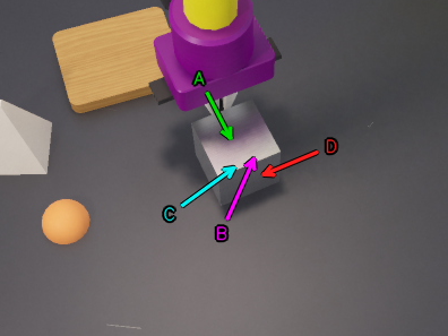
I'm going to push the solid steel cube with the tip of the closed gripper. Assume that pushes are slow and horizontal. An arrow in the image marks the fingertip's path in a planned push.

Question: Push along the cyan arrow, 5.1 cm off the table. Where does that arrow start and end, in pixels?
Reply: From (182, 205) to (233, 167)

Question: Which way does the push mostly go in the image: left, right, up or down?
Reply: right

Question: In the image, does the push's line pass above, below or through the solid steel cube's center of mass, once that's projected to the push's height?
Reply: Below it

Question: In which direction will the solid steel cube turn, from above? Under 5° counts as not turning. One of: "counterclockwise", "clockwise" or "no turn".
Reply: counterclockwise
